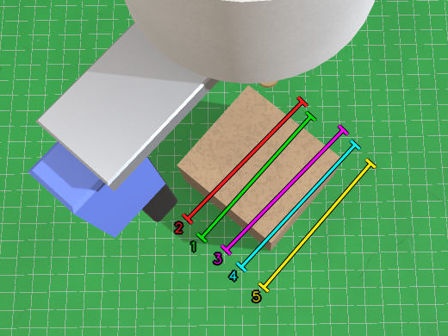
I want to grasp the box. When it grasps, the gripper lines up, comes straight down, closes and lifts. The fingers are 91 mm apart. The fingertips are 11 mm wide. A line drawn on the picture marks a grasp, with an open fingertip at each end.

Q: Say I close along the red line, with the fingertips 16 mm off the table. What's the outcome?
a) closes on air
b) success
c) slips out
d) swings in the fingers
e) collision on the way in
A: b
